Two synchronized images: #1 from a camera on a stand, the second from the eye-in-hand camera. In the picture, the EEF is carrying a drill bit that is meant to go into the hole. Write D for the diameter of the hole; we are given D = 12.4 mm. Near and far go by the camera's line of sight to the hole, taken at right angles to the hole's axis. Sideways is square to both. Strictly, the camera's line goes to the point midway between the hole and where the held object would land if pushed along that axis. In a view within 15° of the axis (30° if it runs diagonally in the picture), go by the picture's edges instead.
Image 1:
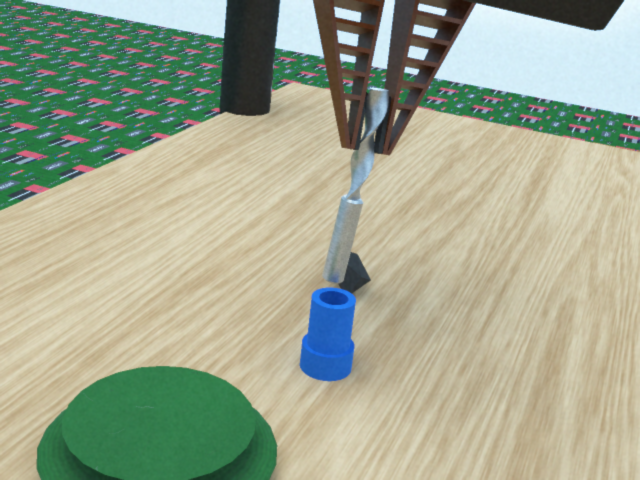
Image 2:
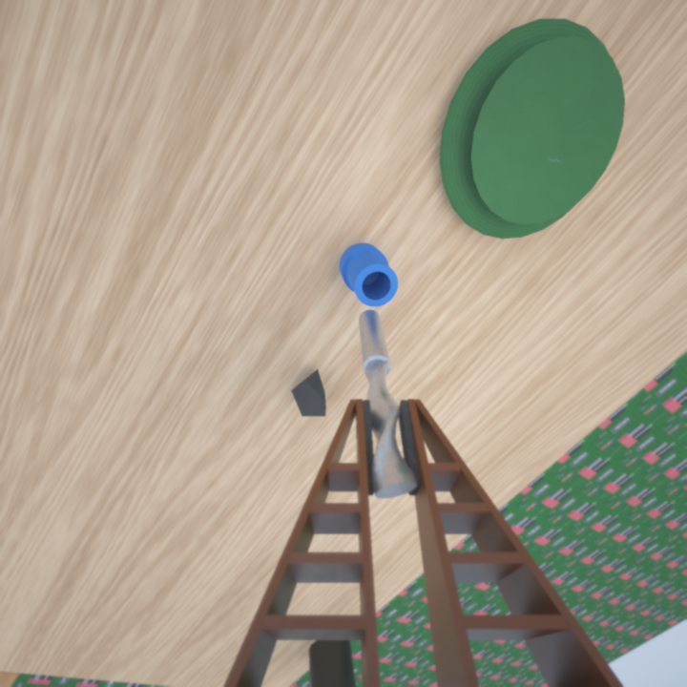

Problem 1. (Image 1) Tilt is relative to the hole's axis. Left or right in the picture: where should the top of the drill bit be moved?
Left
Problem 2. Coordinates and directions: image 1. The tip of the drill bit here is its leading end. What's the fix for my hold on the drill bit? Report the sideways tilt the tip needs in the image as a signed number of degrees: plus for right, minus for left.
7°
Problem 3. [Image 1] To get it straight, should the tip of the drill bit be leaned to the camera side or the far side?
Lean it 5° to the far side.
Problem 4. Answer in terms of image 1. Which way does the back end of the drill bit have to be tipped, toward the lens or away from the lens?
Toward the lens
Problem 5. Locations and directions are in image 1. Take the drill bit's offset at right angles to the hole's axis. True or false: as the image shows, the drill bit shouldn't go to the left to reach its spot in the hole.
True
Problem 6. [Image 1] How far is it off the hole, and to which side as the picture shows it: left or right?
1.6 mm to the left
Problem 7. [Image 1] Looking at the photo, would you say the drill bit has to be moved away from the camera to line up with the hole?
No
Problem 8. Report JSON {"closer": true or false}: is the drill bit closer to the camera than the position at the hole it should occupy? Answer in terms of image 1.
{"closer": false}
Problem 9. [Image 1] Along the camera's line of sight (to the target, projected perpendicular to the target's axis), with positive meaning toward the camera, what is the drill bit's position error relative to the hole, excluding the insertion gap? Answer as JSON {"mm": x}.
{"mm": -14.4}
